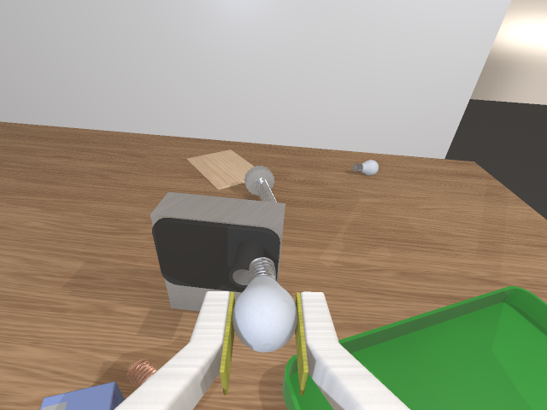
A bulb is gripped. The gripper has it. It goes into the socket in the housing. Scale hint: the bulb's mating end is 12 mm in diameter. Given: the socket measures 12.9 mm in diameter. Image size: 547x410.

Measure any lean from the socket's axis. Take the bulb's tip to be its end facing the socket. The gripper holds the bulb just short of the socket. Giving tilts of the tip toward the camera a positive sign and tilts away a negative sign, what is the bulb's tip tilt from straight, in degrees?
-4°
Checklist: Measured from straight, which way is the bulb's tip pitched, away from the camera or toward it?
The tip is pitched 4° away from the camera.
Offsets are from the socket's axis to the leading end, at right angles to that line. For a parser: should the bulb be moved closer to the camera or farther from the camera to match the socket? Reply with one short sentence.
It should be moved farther from the camera.
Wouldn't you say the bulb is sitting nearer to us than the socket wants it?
Yes
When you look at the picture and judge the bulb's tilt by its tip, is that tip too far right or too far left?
The tip is too far left.
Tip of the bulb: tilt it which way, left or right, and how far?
9° to the right
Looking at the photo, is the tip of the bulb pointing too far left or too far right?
It's pointing too far left.
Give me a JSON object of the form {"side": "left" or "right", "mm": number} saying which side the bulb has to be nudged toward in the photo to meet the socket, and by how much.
{"side": "left", "mm": 8}
